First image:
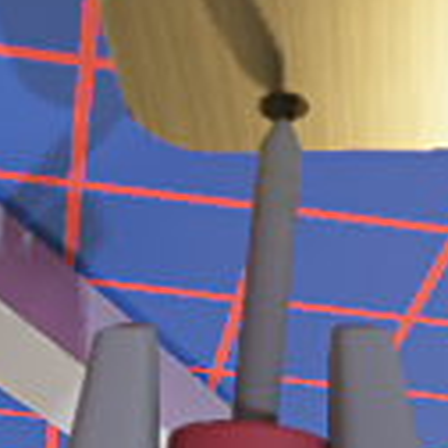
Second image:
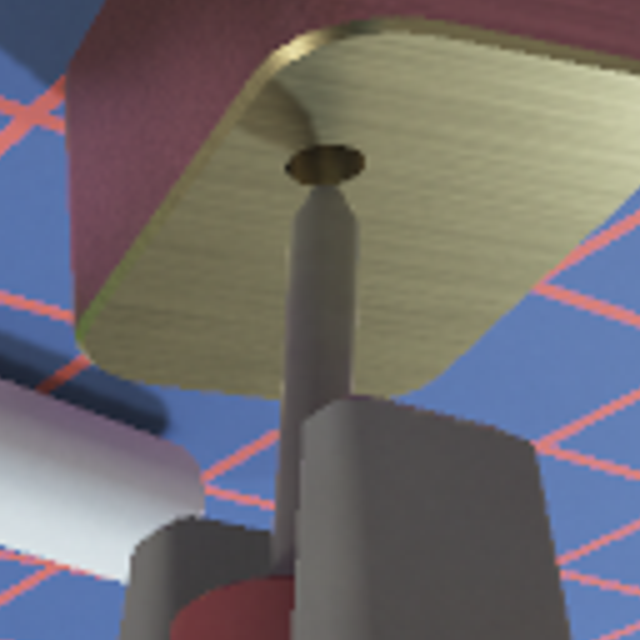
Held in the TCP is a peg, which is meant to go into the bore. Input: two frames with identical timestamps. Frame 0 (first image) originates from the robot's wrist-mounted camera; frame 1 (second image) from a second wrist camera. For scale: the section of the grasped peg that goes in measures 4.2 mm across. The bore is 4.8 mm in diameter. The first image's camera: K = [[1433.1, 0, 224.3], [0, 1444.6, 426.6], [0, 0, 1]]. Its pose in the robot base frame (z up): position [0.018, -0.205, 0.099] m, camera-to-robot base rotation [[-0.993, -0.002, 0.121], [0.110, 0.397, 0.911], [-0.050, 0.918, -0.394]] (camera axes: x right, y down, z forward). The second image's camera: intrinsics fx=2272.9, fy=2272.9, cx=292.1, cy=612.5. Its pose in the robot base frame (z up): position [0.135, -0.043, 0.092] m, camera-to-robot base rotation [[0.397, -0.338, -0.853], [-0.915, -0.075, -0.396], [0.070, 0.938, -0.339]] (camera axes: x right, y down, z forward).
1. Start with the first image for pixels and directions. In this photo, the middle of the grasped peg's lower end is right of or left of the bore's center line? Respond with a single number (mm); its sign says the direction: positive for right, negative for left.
0
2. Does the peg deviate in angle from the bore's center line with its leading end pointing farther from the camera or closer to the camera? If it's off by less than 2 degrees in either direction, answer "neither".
closer
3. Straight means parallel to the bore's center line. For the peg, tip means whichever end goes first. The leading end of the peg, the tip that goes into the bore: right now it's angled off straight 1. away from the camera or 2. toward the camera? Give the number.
2
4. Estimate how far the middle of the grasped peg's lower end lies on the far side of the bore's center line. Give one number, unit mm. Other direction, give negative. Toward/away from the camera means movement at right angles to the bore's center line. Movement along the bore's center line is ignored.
0
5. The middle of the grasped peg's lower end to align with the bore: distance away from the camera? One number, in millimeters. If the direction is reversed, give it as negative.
0
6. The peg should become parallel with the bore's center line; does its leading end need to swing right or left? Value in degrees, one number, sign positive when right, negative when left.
-3
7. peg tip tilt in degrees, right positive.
3
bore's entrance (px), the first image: (282, 107)
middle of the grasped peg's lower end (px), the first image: (282, 124)
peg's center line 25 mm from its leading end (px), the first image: (257, 391)
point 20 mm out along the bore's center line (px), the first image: (274, 302)
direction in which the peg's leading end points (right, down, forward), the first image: [0.10, -0.97, 0.24]
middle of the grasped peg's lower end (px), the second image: (326, 193)
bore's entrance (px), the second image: (325, 165)
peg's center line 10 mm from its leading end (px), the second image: (320, 333)
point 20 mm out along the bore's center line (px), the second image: (352, 471)
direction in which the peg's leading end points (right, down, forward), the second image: [0.04, -0.89, 0.45]
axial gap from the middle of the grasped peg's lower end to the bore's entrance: 2 mm
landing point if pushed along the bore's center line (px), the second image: (324, 166)
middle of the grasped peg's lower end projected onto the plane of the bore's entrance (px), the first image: (283, 107)
